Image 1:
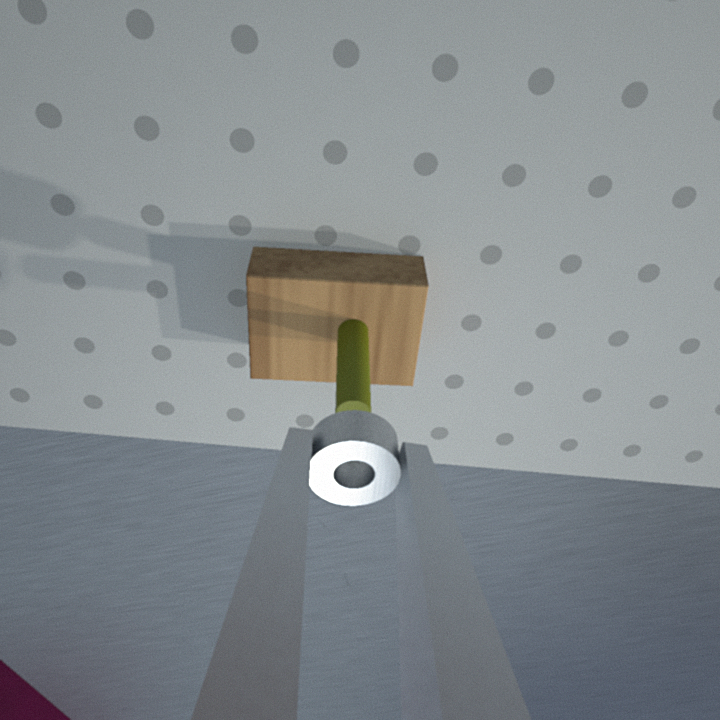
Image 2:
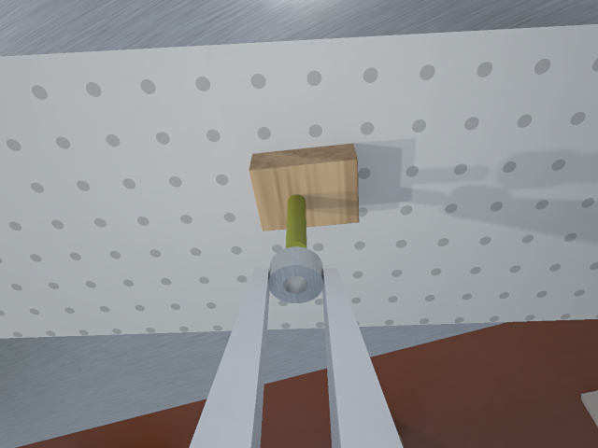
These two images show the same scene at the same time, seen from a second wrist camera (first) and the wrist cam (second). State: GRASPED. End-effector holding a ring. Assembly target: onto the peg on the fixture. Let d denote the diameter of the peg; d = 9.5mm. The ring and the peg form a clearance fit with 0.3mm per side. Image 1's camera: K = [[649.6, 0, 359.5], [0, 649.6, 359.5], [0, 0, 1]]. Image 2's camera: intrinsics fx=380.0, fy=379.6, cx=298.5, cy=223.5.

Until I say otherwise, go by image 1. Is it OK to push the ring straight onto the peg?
Yes. It's lined up and straight, so slide it straight on.
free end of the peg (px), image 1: (353, 414)
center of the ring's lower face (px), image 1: (353, 442)
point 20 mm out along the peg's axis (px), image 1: (353, 471)
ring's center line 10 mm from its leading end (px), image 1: (353, 472)
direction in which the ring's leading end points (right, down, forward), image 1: [-0.02, -0.61, 0.79]
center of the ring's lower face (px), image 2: (296, 266)
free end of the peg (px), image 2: (296, 250)
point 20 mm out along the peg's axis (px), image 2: (296, 283)
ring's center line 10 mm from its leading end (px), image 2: (295, 283)
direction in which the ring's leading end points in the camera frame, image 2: [0.01, -0.61, 0.79]
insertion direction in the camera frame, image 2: [0.00, -0.61, 0.79]
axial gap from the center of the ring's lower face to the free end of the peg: 10.2 mm
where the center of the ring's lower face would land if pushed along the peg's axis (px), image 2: (296, 250)
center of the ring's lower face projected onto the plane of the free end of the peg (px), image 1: (353, 414)
